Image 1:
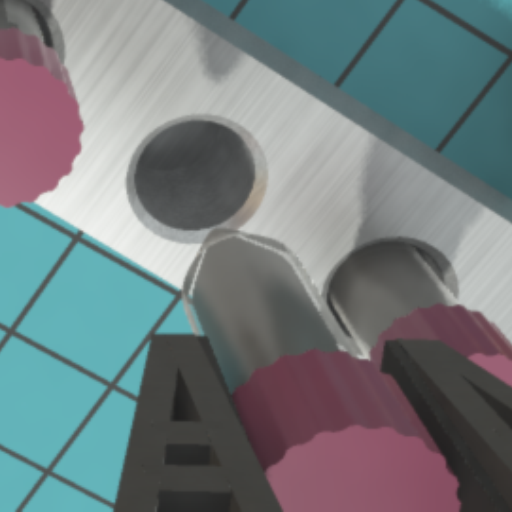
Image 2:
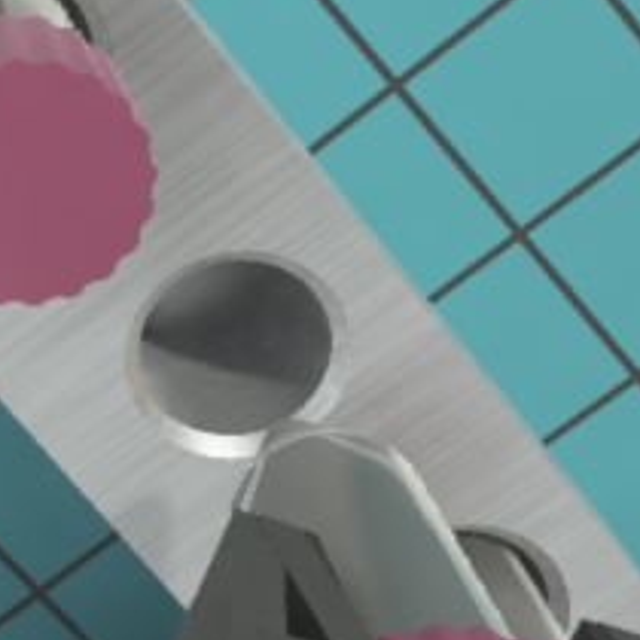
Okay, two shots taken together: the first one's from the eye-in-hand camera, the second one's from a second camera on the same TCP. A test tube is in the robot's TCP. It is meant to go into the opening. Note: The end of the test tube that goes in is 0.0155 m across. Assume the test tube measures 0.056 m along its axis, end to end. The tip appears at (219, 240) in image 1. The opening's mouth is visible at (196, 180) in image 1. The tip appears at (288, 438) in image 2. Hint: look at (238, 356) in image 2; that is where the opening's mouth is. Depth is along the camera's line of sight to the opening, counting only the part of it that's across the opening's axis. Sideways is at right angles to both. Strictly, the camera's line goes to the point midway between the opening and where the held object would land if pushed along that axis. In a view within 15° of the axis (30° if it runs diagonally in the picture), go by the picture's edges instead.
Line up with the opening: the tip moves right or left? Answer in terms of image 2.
left

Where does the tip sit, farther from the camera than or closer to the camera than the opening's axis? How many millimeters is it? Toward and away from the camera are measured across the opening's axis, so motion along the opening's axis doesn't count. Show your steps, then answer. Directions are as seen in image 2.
Image 2: tip at (288, 438), opening at (238, 356)
Image 1: tip at (219, 240), opening at (196, 180)
Let g be the gap along the axis, d the offset away from image 2's camera, and s the offset to the right in image 2
s ≈ 1.0 mm
In image 2 it looks 7.9 mm out along the axis: 0.46 g + 0.89 d - 0.01 s = 7.9
In image 1 it looks 8.5 mm out along the axis: 0.45 g - 0.86 d + 0.24 s = 8.5
Solving: g = 17.8 mm, d = -0.3 mm
Answer: closer, 0.3 mm
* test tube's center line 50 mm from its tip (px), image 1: (334, 476)
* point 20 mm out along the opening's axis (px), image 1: (227, 241)
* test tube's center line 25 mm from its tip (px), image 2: (364, 600)
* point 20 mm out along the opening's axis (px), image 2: (284, 458)
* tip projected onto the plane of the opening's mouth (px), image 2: (246, 349)
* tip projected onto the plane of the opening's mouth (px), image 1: (193, 185)
